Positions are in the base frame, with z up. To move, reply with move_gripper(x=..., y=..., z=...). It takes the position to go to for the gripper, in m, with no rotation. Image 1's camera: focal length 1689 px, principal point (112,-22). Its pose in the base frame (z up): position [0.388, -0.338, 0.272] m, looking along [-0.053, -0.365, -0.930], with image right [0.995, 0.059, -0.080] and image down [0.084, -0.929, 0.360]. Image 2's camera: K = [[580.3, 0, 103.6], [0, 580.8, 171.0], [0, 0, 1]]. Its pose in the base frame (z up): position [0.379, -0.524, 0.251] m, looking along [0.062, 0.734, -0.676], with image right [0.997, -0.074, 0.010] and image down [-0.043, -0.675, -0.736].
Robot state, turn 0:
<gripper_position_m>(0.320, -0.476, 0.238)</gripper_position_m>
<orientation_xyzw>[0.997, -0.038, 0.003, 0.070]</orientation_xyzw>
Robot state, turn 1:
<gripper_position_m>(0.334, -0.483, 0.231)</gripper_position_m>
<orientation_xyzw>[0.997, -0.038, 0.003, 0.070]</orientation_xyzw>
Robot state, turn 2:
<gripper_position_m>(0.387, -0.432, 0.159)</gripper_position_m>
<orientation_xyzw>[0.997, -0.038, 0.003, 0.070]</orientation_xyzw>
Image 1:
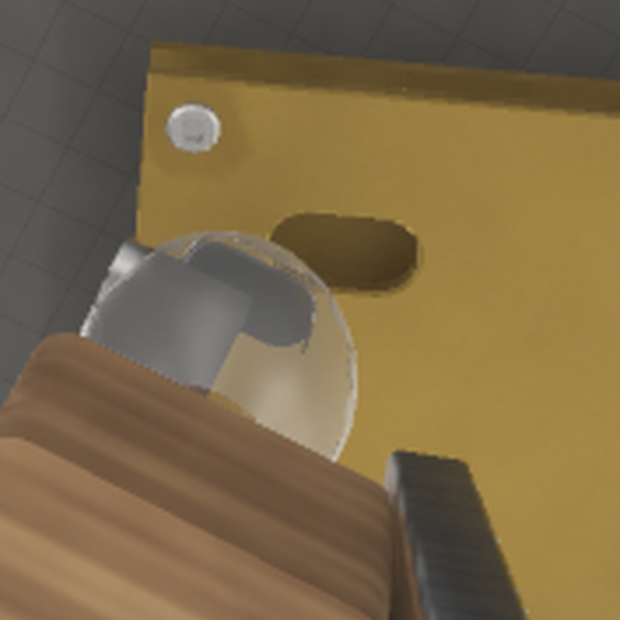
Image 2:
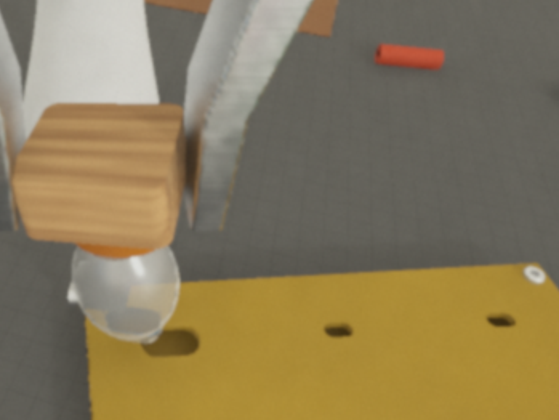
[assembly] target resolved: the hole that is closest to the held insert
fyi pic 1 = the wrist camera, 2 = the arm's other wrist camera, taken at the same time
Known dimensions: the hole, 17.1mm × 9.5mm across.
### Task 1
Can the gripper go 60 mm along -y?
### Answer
move_gripper(x=0.387, y=-0.492, z=0.159)
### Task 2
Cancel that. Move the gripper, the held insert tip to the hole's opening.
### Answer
move_gripper(x=0.397, y=-0.432, z=0.153)
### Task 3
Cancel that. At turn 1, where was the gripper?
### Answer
(0.334, -0.483, 0.231)
